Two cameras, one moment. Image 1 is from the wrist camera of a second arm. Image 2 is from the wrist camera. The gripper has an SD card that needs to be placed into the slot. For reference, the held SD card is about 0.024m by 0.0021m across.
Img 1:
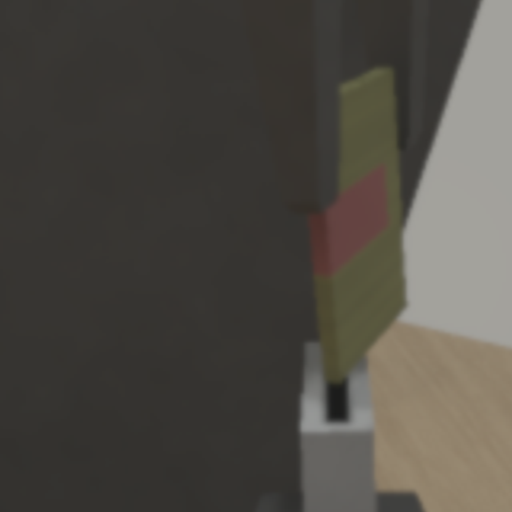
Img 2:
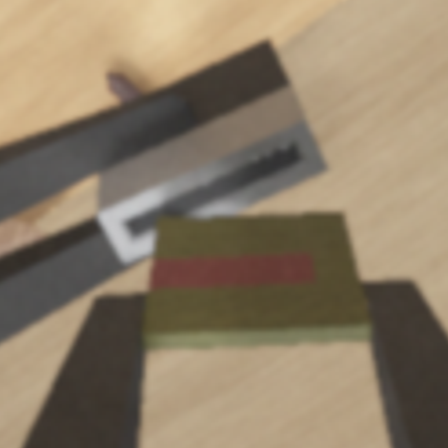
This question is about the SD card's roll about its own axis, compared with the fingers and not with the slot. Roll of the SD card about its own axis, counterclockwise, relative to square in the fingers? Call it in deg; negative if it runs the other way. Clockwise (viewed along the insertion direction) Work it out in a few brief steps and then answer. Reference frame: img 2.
Across its leading end, its midline runs from (157, 224) to (344, 217)
Square in the fingers, that would run from (157, 225) to (344, 216)
So it's rolled about 1° clockwise
=> -1
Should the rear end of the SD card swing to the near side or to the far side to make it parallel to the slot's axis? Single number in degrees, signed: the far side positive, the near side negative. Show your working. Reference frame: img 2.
If it were straight, the SD card would be seen about 25° from end-on
It's seen about 23° from end-on
Its rear end leans 25 - 23 = 2° to the near side, so its leading end points to the far side
=> 2
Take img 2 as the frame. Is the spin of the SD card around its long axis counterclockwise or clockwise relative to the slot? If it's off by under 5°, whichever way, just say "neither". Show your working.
Across its leading end, its midline runs from (157, 224) to (344, 217)
Matched to the slot, that would run from (166, 256) to (336, 184)
So it's rolled about 22° clockwise
=> Clockwise
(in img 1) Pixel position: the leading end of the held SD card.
(368, 342)
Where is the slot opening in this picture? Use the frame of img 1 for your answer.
(336, 382)
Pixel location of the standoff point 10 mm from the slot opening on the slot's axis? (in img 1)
(335, 303)
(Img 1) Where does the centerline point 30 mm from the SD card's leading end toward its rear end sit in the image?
(350, 101)
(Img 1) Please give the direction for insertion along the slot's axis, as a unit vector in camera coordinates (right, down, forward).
[0.00, 0.97, 0.26]
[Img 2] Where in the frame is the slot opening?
(213, 192)
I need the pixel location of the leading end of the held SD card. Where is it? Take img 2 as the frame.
(250, 221)
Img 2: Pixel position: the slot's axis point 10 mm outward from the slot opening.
(220, 224)
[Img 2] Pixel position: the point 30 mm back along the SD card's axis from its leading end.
(256, 330)
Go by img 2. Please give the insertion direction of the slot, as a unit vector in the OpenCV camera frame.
[-0.17, -0.27, 0.95]
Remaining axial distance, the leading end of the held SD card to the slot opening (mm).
4.0 mm
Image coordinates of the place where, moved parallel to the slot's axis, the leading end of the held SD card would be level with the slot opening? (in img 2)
(247, 208)
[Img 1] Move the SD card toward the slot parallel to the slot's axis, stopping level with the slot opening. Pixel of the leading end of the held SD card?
(369, 372)
